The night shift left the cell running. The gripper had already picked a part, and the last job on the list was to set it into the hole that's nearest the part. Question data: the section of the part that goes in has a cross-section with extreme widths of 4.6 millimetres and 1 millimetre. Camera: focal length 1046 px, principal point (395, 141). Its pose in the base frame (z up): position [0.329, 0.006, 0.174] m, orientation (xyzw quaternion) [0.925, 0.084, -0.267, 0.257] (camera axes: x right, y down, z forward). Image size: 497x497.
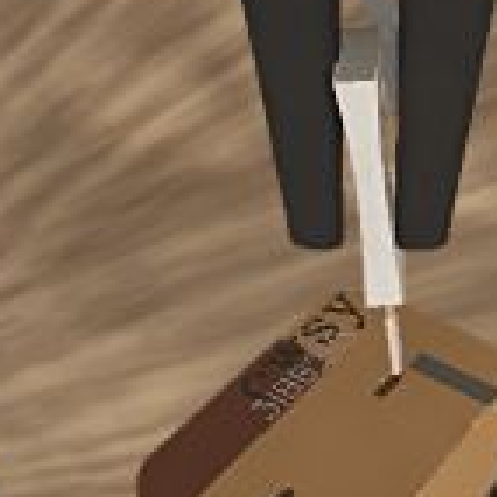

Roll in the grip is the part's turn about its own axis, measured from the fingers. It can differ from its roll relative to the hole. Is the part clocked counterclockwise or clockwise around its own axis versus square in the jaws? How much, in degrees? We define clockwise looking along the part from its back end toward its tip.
Can't tell exactly from this view: probably between 12.0° clockwise and 17.0° counterclockwise. A closer look or another angle would help.

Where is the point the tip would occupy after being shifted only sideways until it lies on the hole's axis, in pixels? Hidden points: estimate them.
(389, 367)

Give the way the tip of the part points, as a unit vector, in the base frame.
[0.07, -0.99, -0.10]

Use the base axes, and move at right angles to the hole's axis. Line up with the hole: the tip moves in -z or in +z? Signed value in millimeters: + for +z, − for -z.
1.4

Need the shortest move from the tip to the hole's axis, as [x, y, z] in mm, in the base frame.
[-0.1, 0.0, 1.4]

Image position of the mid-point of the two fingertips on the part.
(369, 237)

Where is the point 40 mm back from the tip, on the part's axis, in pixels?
(357, 62)

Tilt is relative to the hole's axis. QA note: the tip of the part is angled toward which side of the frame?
Right

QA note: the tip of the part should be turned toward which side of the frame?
Left

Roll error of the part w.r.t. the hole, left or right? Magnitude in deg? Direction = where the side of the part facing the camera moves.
Can't tell exactly from this view: probably between 21.0° right and 50.0° right. A closer look or another angle would help.

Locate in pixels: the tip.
(396, 360)

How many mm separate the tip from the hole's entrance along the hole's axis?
2.5 mm

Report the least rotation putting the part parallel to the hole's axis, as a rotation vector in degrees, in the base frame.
[-5, 0, -4]

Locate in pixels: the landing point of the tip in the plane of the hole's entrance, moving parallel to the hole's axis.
(396, 376)

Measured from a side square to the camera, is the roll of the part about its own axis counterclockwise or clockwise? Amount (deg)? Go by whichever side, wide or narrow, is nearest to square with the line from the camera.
Can't tell exactly from this view: probably between 21.0° clockwise and 8.0° counterclockwise. A closer look or another angle would help.

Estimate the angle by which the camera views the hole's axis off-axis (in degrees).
45.2°

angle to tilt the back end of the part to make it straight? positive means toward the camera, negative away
-2.3°

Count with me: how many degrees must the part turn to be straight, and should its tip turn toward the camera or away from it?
2.3 degrees, toward the camera.

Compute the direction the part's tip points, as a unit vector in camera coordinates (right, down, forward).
[0.09, 0.82, 0.56]

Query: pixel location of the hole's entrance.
(389, 383)
